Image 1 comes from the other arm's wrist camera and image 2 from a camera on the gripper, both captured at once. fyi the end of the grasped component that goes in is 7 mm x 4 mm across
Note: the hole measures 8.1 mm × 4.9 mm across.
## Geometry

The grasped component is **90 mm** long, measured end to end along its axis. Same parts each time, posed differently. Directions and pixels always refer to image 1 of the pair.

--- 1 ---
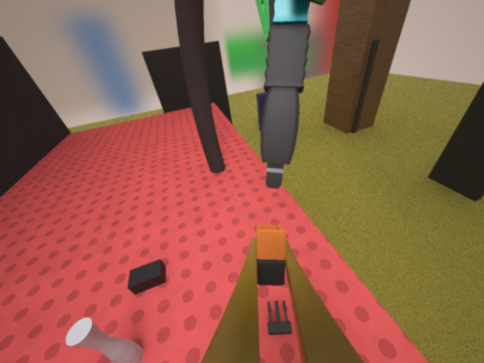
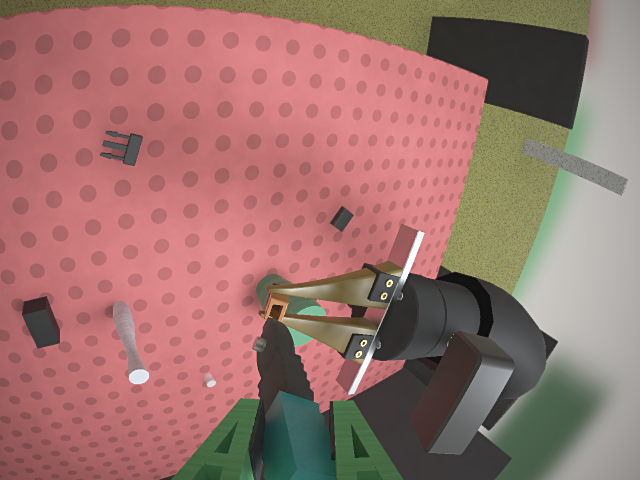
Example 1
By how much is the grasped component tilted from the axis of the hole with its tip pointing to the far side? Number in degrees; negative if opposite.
+6

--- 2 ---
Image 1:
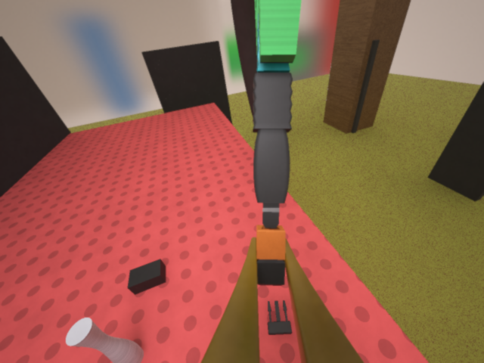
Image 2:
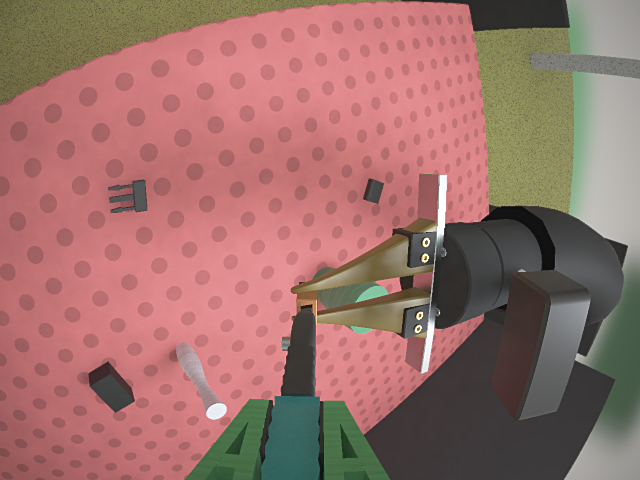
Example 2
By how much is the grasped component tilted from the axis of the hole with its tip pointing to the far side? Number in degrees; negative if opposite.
0

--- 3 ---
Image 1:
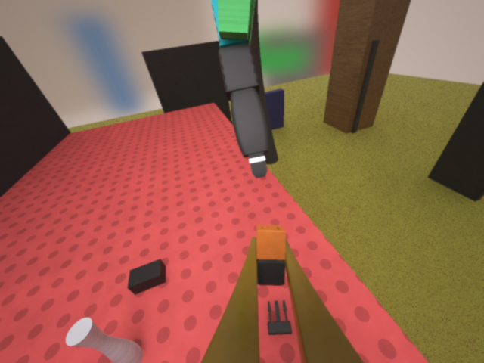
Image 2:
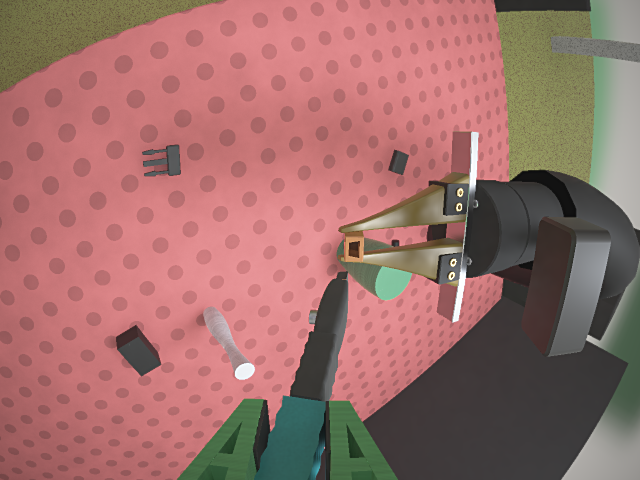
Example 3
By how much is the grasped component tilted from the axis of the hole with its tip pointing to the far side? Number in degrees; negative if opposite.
-8

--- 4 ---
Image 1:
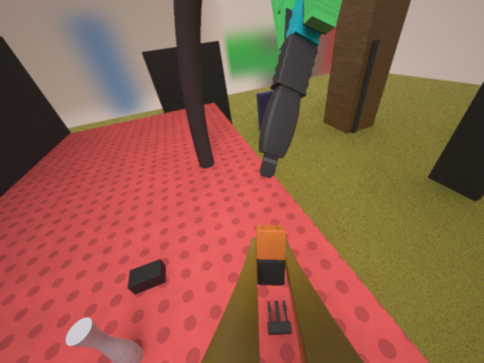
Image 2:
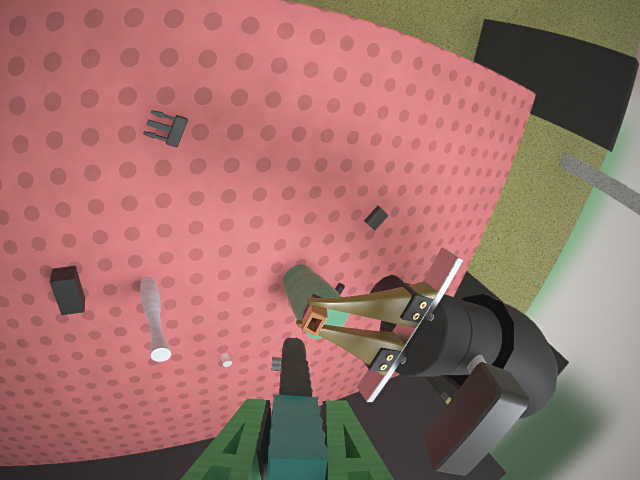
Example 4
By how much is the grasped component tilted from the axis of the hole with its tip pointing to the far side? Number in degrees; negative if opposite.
-2
